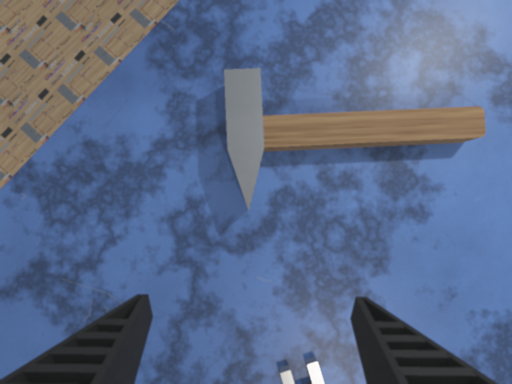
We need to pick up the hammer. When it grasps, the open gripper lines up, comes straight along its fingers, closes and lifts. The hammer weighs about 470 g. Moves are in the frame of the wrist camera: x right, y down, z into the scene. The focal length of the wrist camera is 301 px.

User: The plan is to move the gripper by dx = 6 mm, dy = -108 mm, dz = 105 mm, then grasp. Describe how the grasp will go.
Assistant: The fingers miss it, and close on air.
